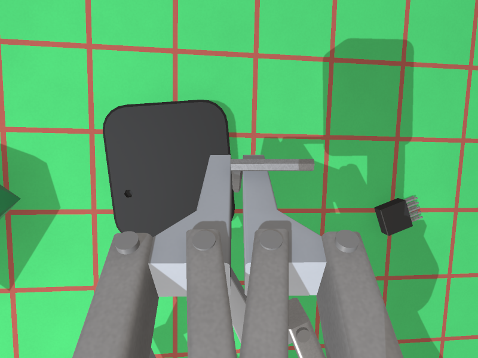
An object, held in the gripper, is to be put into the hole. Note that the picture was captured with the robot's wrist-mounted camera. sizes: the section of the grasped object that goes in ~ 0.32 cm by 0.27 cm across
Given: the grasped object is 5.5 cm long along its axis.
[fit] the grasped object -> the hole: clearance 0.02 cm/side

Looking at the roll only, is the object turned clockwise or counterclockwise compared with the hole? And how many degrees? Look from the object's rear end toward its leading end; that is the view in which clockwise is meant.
Can't tell exactly from this view: probably between 26° clockwise and 5° counterclockwise. A closer look or another angle would help.
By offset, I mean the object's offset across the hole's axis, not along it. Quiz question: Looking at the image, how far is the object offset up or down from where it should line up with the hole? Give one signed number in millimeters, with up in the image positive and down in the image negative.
+2.2 mm
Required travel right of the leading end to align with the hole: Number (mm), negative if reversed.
-43.5
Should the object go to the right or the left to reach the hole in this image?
The left
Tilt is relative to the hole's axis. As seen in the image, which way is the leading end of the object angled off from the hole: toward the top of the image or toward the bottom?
bottom
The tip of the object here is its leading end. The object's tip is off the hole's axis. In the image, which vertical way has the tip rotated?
Down
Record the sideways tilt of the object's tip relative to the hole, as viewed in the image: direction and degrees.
Right, 6°
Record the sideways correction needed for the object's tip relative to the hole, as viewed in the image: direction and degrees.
Left, 6°
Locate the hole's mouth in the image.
(128, 193)
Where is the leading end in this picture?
(236, 189)
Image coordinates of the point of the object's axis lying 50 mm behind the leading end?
(237, 167)
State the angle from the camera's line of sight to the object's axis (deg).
6°
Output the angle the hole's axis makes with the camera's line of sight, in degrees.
14°
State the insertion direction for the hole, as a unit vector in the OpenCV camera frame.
[-0.13, -0.12, 0.98]
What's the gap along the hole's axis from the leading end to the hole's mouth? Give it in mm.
Unclear from nearly end-on: roughly 0 to 10 mm. A look from the side would help.
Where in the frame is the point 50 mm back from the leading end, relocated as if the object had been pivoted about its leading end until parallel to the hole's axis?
(259, 218)
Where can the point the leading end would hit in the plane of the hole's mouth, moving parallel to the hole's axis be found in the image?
(234, 186)
